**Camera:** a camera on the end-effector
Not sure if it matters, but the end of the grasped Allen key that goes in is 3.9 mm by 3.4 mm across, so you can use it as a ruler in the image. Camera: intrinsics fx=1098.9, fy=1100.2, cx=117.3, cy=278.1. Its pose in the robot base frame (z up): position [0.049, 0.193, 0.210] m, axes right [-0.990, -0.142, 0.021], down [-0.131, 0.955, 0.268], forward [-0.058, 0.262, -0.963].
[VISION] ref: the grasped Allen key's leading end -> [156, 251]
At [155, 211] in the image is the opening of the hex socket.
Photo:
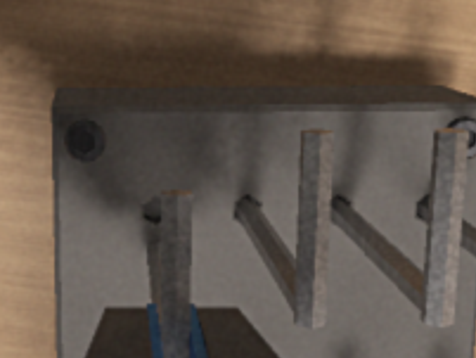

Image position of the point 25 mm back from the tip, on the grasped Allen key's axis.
[162, 291]
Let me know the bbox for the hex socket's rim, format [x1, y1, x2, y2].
[143, 198, 167, 224]
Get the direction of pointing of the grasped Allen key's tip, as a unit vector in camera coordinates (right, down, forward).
[0.00, -0.25, 0.97]
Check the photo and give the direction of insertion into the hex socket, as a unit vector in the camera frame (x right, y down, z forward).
[-0.02, -0.27, 0.96]
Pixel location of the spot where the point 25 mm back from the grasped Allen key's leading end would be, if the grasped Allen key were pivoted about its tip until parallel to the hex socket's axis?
[165, 293]
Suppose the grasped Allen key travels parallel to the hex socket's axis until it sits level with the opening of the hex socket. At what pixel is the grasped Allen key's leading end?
[156, 251]
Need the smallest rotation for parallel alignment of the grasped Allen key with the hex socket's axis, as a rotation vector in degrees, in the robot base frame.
[-1, -1, 0]
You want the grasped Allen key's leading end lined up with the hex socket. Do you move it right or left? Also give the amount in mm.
0.2 mm left
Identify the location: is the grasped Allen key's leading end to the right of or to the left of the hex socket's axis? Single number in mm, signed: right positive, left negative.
0.2
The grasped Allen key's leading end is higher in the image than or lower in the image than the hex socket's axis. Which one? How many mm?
6.8 mm lower
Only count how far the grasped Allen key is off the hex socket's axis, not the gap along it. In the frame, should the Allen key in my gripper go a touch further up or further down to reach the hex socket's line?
up
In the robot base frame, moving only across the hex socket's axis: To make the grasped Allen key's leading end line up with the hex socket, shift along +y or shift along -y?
-y
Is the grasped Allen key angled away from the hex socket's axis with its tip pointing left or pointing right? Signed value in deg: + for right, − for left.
1.2
